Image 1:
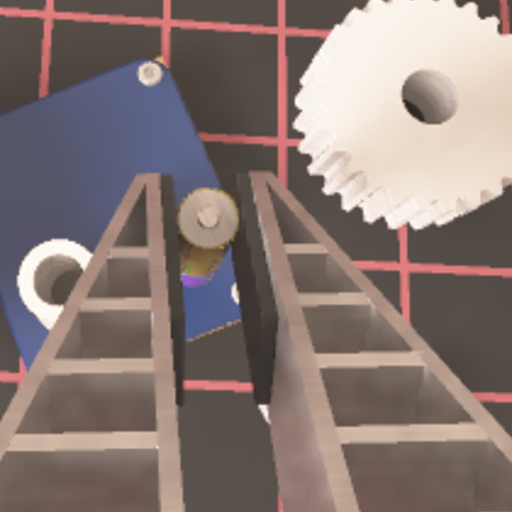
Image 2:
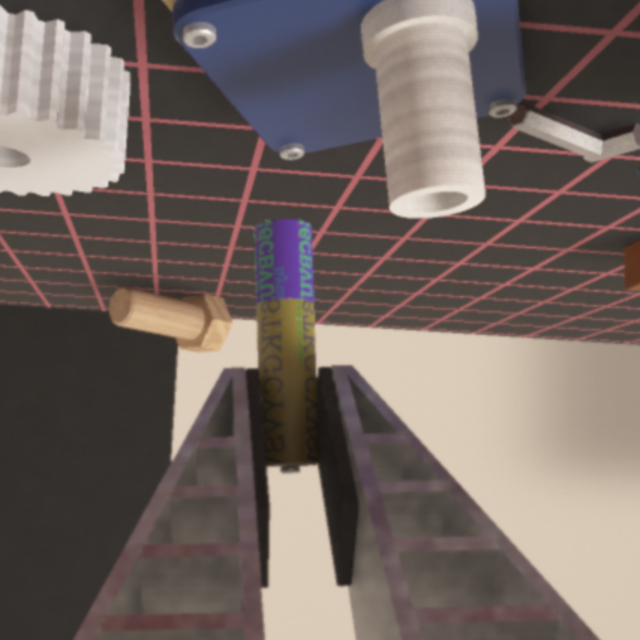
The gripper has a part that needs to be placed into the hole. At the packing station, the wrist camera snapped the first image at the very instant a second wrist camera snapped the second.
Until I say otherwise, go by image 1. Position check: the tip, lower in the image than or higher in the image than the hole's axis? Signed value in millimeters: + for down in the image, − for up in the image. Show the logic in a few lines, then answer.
Tip at (192, 261), hole at (58, 280)
Gap along the axis ≈ 1.8 mm
Pushed straight in, it lands at (192, 262)
Its miss has a component of 16.8 px up in the image
Scale that way ≈ 4.78 px/mm
Offset = 16.8 / 4.78 = 3.5 mm
Answer: -3.5

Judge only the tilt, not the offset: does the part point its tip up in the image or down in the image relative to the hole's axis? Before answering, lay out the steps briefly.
Tip at (192, 261)
30 mm back along its center line: (202, 234)
If it were straight, that would be at (195, 240)
The difference has a component of 5.7 px up in the image
At about 5.64 px/mm, that's 5.7 / 5.64 = 1.0 mm
Its rear end leans asin(1.0 / 30) = 2° that way, so its tip points down in the image
Answer: down

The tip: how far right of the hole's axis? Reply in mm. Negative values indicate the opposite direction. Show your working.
Tip at (192, 261), hole at (58, 280)
Gap along the axis ≈ 1.8 mm
Pushed straight in, it lands at (192, 262)
Its miss has a component of 133.6 px right
Scale that way ≈ 4.78 px/mm
Offset = 133.6 / 4.78 = 27.9 mm
Answer: 27.9

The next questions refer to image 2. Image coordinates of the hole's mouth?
(436, 202)

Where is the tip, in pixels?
(282, 225)

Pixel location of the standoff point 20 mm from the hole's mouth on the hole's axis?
(448, 309)

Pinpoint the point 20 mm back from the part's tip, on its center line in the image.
(286, 332)

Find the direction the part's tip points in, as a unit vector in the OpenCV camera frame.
[-0.02, -0.99, 0.13]

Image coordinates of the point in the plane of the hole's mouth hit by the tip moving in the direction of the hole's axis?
(281, 216)
